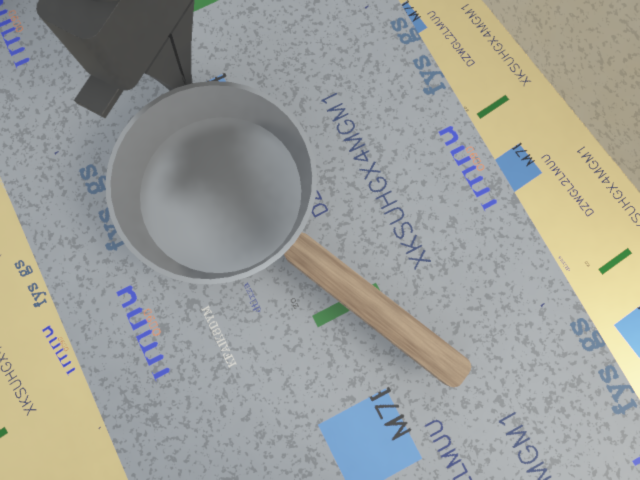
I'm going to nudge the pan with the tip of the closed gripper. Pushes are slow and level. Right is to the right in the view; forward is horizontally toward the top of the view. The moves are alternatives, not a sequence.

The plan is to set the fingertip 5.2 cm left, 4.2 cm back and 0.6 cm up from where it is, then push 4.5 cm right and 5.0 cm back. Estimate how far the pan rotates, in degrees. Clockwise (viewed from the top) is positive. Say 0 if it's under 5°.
-11

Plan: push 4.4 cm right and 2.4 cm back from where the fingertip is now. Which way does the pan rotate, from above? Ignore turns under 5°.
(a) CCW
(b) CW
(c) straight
b

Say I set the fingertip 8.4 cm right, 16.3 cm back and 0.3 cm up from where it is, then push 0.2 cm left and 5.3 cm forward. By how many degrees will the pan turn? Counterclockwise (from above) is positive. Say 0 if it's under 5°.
23
